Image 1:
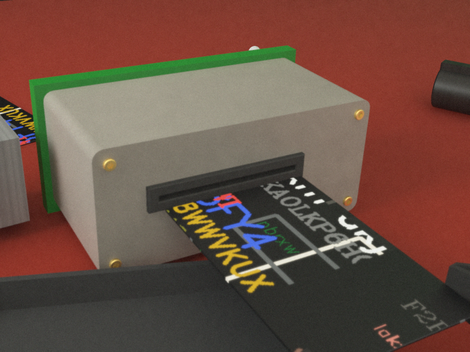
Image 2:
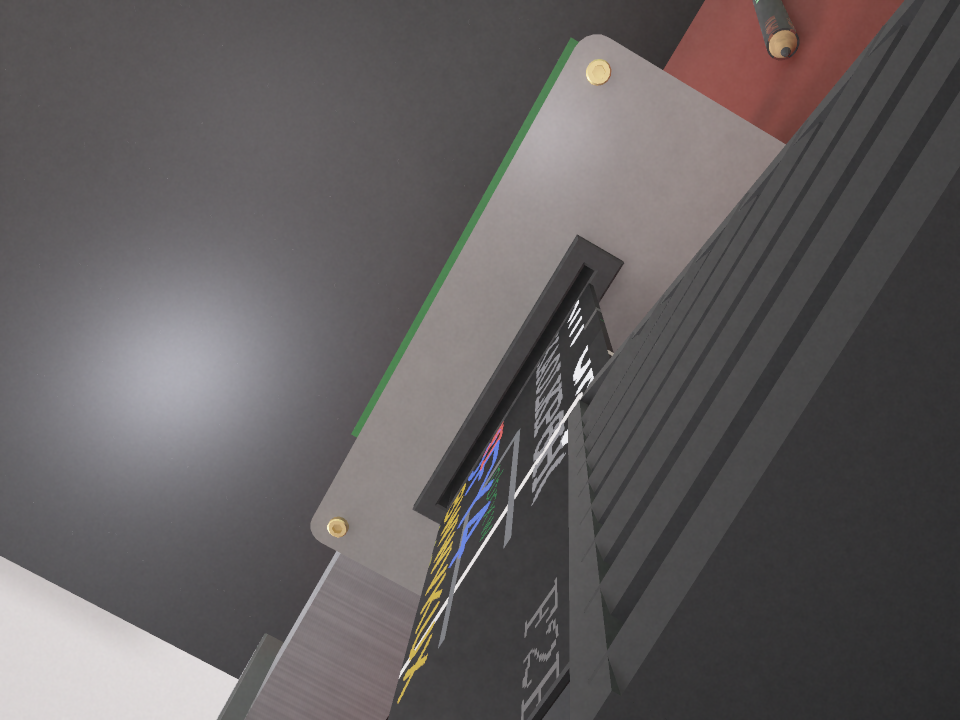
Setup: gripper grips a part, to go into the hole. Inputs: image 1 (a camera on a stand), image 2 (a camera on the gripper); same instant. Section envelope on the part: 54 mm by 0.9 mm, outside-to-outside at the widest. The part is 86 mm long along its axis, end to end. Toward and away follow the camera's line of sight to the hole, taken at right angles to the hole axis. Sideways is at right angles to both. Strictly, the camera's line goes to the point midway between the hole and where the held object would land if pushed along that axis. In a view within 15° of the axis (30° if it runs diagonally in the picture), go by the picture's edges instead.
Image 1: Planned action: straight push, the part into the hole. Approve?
Not yet. Shift the part 1 mm up in the image. Then slide it straight in.
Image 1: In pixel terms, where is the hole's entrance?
(231,182)
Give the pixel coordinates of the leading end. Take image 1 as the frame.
(236,192)
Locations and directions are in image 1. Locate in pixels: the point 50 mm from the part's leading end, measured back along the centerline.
(321,268)
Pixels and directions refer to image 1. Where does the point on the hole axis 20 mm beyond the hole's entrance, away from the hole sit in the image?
(260,208)
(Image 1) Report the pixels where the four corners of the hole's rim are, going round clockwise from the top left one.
(160,196), (295,165), (294,170), (160,202)
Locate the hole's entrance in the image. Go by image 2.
(511,394)
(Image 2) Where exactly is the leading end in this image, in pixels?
(512,411)
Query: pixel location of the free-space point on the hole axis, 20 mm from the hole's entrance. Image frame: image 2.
(506,434)
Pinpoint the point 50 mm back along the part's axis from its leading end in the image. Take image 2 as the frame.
(495,558)
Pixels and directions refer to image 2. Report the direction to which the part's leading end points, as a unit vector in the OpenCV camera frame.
[0.08, -0.28, 0.96]
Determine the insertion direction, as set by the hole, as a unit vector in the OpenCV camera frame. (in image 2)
[0.08, -0.28, 0.96]
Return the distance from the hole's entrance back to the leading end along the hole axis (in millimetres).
6 mm
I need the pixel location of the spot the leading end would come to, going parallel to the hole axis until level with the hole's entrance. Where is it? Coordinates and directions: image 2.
(513,400)
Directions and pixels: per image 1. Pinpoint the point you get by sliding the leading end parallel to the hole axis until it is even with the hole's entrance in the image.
(228,185)
